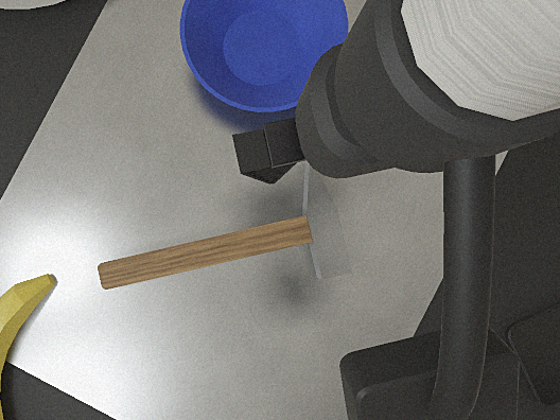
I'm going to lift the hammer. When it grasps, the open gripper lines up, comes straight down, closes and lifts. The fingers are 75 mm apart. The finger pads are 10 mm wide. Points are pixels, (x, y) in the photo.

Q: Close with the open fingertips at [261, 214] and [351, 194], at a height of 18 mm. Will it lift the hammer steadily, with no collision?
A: Yes
